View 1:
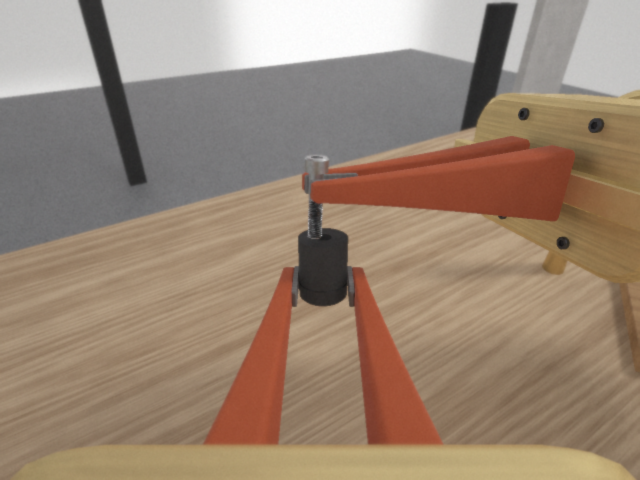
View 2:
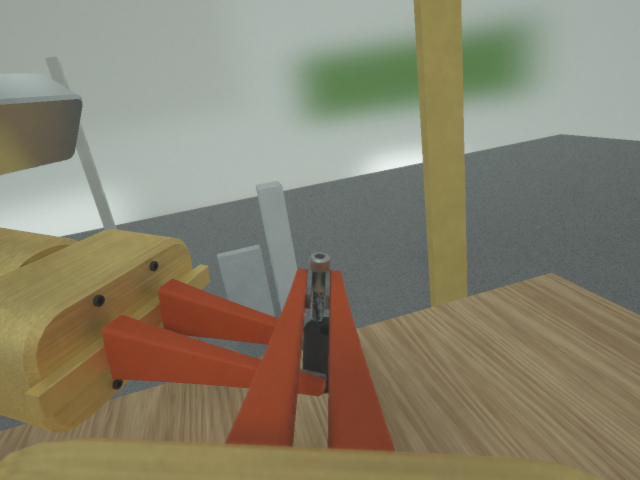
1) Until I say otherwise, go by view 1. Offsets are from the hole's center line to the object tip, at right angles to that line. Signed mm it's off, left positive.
3.0 mm
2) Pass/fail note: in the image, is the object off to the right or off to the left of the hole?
Off to the left
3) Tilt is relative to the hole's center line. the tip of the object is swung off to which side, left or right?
left
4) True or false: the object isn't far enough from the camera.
True
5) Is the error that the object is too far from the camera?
No
